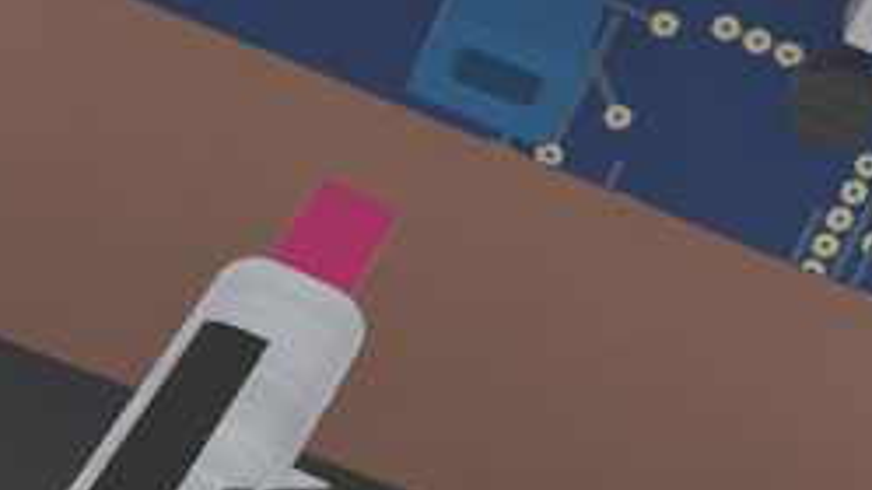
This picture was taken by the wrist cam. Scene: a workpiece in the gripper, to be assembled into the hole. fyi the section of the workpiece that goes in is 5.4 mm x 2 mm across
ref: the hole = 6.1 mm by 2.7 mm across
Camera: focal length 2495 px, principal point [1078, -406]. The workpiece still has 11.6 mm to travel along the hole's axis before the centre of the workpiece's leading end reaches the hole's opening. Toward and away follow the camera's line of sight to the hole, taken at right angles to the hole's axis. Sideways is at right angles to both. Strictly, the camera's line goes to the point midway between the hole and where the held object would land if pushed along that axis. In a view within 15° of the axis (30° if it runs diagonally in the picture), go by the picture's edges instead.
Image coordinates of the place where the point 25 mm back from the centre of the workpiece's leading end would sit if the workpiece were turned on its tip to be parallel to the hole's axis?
[246, 458]
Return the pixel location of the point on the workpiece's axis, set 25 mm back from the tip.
[207, 441]
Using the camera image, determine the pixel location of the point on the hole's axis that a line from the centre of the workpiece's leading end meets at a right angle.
[462, 170]
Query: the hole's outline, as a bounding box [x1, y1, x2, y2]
[448, 49, 542, 109]
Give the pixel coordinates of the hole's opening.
[495, 79]
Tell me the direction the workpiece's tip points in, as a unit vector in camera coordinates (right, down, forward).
[0.03, -0.26, 0.97]
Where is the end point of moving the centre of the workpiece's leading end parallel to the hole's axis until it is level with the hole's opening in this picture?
[395, 113]
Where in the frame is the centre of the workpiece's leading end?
[355, 205]
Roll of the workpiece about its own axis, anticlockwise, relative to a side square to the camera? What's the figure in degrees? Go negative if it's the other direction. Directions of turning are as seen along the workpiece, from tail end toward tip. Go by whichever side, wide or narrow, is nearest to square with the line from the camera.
6
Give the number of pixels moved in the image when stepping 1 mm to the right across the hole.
15.3
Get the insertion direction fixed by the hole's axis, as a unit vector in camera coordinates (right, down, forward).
[-0.05, -0.30, 0.95]
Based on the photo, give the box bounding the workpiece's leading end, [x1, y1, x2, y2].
[309, 175, 401, 236]
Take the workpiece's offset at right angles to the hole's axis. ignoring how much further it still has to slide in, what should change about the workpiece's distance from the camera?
make it closer
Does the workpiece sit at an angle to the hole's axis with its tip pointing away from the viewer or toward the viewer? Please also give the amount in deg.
away, 1 degree
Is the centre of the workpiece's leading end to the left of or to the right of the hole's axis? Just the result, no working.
left
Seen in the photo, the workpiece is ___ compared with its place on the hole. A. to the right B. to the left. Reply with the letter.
B
